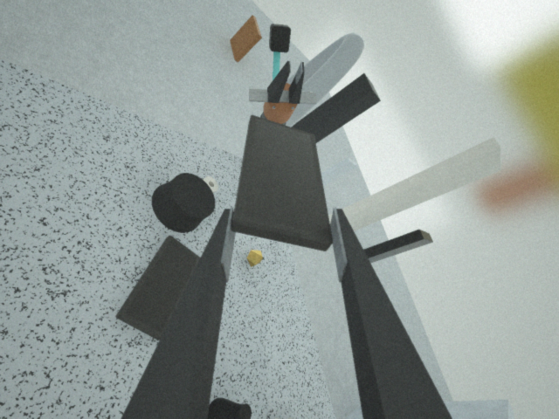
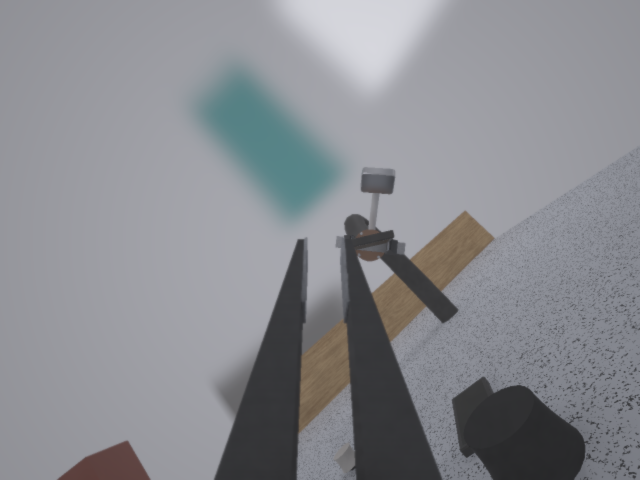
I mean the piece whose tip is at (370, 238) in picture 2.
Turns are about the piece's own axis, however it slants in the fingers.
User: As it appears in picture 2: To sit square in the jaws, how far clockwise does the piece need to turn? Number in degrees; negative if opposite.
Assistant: +19
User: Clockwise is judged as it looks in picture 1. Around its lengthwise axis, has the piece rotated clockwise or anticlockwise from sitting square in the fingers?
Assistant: Clockwise
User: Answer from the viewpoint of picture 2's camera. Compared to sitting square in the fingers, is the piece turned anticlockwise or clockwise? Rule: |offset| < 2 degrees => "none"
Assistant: Anticlockwise
